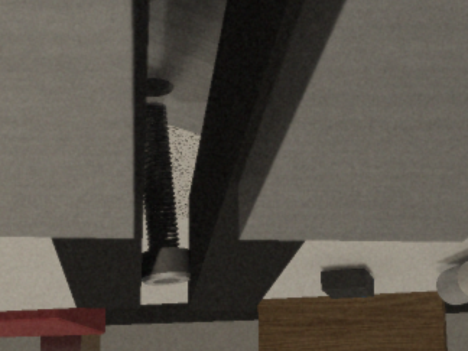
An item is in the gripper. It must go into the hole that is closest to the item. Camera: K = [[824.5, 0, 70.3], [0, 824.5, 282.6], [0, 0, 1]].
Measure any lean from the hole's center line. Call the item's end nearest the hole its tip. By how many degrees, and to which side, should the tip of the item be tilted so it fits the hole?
6° to the right

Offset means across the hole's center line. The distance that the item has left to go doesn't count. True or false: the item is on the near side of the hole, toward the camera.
False

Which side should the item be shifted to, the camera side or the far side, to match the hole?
The camera side, 5.0 mm.

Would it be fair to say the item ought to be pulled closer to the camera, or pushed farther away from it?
pulled
